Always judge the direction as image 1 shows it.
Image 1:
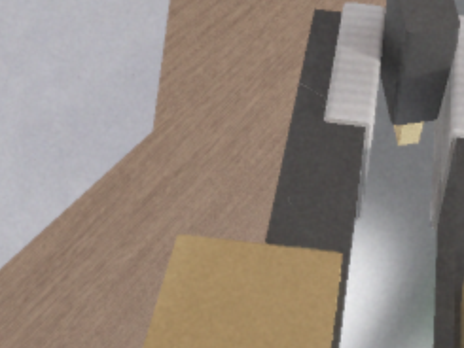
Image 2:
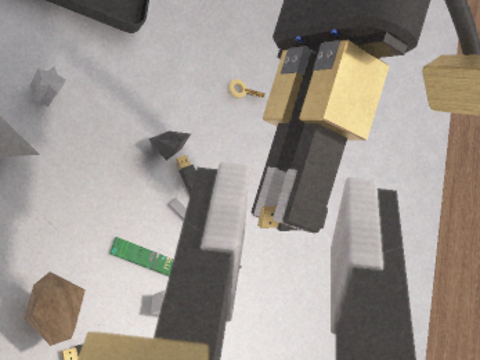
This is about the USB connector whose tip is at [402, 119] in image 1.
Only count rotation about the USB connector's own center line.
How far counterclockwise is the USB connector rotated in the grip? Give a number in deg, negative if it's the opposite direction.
16.4
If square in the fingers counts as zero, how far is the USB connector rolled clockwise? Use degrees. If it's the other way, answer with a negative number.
-16.4
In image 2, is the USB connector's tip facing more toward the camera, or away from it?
Toward
